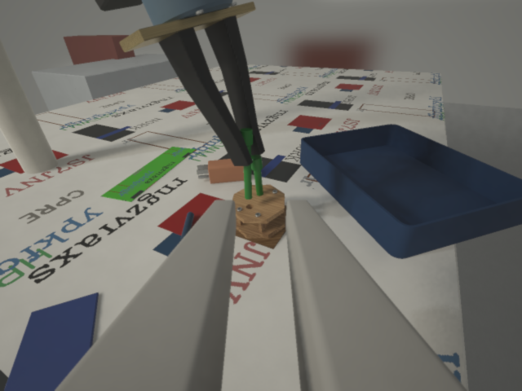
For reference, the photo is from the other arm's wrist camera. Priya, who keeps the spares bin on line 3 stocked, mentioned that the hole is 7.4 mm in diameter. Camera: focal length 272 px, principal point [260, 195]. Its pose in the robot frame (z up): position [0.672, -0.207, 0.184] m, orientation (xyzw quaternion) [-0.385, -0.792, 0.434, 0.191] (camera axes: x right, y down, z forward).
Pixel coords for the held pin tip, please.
[248, 197]
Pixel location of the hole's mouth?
[249, 206]
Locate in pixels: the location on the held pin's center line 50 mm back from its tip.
[246, 147]
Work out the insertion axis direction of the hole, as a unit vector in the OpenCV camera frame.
[0.09, 0.77, 0.63]
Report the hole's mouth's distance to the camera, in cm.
26.7 cm
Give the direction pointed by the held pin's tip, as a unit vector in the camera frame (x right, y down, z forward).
[0.01, 0.88, 0.47]
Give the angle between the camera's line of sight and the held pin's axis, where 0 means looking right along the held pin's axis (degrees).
61 deg
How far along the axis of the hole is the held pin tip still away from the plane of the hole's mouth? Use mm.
11 mm
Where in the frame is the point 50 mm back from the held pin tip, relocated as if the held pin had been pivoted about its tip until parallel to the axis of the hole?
[241, 152]
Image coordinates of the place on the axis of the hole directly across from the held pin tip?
[248, 197]
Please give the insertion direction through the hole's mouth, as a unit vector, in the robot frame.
[-0.12, -0.02, -0.99]
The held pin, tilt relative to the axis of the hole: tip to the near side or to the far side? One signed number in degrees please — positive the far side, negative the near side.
-10
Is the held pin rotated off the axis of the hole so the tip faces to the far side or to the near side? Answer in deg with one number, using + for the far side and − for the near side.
-10
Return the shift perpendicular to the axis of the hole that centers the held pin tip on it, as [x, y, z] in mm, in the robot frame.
[0.0, 0.0, 0.0]
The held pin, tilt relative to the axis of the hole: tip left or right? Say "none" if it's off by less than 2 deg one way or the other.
left
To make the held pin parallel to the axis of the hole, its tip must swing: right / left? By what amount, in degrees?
right, 6 deg
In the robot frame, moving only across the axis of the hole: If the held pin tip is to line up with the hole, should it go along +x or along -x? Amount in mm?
0 mm
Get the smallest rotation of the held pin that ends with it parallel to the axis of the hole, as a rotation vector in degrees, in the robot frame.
[-4, 11, 0]
